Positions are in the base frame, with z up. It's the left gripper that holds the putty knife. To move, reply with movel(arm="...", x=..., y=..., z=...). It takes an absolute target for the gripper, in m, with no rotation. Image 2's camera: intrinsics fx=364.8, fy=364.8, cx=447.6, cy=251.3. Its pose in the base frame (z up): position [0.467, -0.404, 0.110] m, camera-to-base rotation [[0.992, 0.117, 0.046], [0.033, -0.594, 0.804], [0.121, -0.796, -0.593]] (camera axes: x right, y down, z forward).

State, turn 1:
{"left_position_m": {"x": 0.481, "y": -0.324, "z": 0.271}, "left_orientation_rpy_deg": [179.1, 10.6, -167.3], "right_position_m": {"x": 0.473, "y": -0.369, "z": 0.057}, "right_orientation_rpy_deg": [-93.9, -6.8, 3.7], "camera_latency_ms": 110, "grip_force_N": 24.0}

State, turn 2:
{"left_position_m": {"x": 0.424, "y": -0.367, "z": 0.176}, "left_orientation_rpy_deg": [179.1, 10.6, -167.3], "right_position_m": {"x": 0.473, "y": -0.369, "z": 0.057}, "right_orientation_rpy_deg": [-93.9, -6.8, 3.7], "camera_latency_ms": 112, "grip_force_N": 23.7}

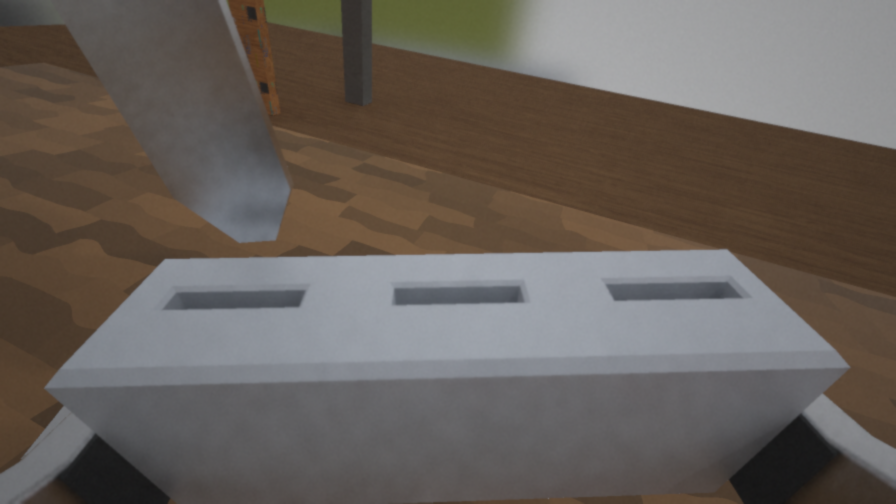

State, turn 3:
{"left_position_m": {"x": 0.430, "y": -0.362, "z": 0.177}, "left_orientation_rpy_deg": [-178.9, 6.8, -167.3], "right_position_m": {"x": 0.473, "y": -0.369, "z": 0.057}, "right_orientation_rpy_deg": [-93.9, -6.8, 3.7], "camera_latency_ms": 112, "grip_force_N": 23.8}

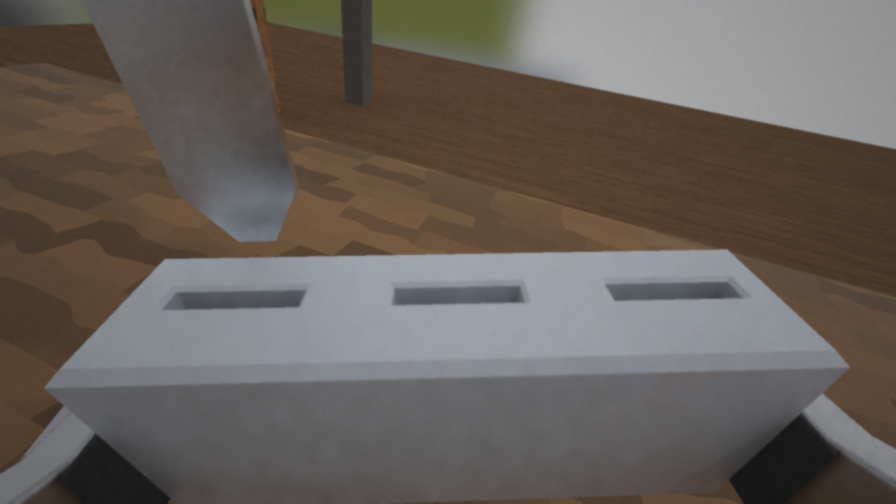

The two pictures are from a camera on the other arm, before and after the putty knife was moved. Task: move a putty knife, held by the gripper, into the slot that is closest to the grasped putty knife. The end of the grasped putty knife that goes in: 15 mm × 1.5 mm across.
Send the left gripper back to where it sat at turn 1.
movel(arm="left", x=0.481, y=-0.324, z=0.271)

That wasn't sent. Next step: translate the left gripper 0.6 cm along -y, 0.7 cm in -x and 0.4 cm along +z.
movel(arm="left", x=0.423, y=-0.368, z=0.181)

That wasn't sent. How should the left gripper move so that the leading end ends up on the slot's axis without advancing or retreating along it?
movel(arm="left", x=0.431, y=-0.372, z=0.177)
